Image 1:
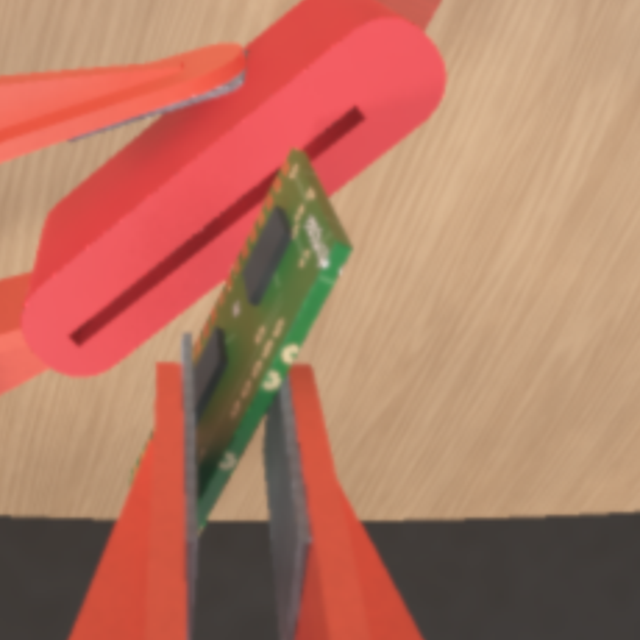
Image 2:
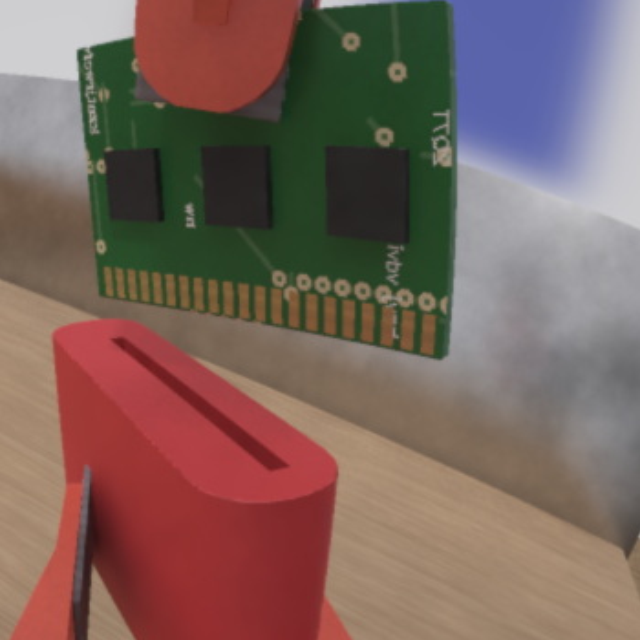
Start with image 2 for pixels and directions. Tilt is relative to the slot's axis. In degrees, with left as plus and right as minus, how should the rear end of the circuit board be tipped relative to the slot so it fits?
-2°
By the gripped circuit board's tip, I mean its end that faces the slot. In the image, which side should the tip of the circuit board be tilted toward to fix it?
Left
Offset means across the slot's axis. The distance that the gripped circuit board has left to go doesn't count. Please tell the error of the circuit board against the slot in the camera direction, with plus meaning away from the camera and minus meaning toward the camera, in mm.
-2.3 mm
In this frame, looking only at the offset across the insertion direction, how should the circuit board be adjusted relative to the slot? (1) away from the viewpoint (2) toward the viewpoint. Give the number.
1
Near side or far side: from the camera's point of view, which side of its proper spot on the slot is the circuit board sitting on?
Near side
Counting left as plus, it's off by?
-7.5 mm
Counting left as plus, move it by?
7.5 mm
